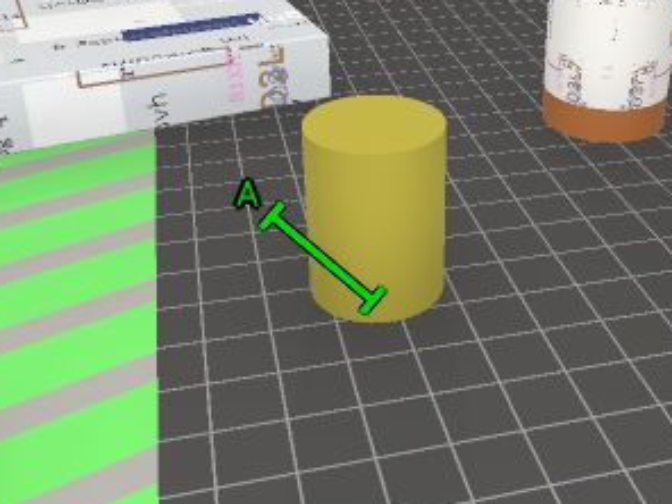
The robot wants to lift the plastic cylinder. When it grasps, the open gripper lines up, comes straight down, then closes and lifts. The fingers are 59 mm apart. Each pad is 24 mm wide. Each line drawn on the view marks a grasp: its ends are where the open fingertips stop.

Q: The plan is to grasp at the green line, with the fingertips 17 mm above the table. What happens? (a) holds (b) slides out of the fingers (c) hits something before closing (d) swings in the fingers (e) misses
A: a
